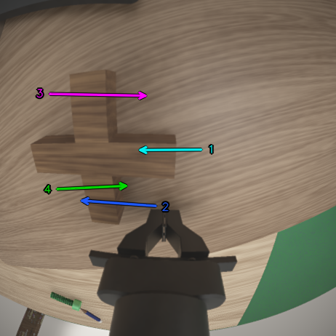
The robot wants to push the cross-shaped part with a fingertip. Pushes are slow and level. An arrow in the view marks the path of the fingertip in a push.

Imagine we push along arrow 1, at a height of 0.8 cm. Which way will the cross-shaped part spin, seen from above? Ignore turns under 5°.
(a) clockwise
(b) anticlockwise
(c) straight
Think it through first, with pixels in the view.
The push goes from [201, 149] to [140, 150].
In the view, it goes mostly left.
The center of mass is at [99, 153].
The push's line passes through the center of mass.
Pushing left, through the center of mass, slides it with almost no turn.
Answer: c
